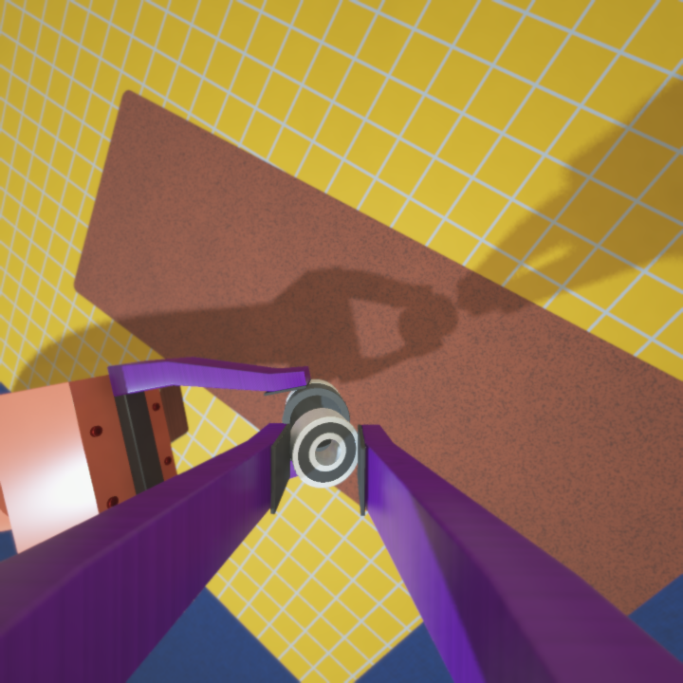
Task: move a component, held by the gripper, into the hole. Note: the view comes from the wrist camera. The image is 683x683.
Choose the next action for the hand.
Swing the component's tail end 9 degrees to the left, pivoting on its leading end. Then guide it straight in.
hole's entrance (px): [316, 421]
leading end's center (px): [320, 439]
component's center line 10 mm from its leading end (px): [326, 449]
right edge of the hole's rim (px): [342, 416]
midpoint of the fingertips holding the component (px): [324, 450]
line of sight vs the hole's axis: 18 degrees
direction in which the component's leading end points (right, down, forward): [-0.30, -0.02, 0.95]
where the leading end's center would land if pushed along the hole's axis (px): [317, 421]
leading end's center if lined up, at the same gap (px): [319, 439]
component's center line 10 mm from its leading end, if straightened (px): [322, 450]
